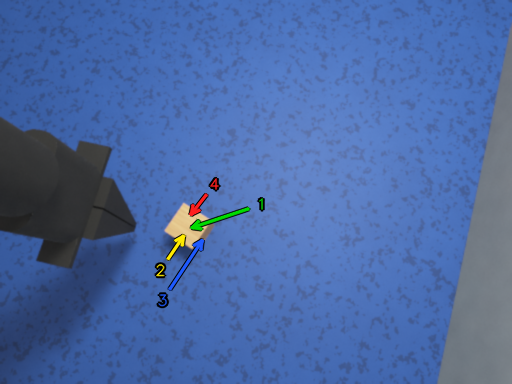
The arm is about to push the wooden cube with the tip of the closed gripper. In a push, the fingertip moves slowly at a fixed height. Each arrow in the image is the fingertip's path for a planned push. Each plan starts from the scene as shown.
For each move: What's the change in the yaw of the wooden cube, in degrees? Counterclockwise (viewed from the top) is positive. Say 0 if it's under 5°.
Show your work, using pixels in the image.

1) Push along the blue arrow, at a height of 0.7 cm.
Center of mass: (190, 228)
Path: (170, 288) to (202, 240)
Looking along the push, its line passes 1.7 cm right of the center of mass.
Pushing on the right turns it counterclockwise.
Answer: 35

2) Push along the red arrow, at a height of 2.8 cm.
Center of mass: (190, 228)
Path: (206, 195) to (191, 214)
Looking along the push, its line passes 0.7 cm right of the center of mass.
Pushing on the right turns it counterclockwise.
Answer: 15
